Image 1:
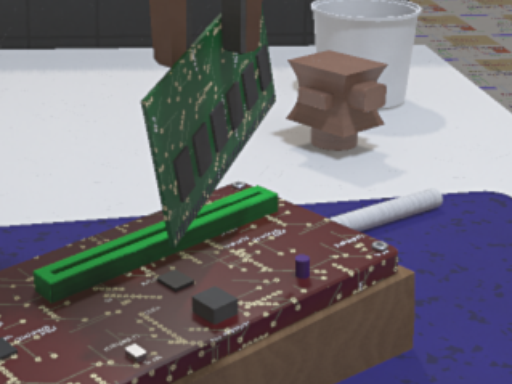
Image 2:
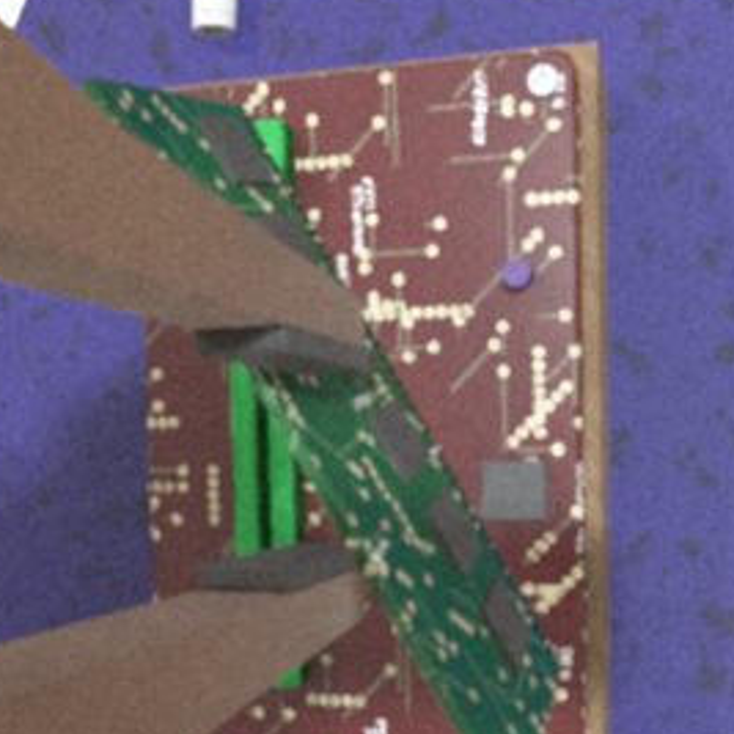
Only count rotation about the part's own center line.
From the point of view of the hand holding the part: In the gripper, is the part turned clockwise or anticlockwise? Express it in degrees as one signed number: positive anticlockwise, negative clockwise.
+27
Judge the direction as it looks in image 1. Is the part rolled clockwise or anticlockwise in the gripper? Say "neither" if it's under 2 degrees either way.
anticlockwise
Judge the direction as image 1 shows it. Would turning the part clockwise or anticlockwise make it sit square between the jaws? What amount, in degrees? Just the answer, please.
27 degrees clockwise
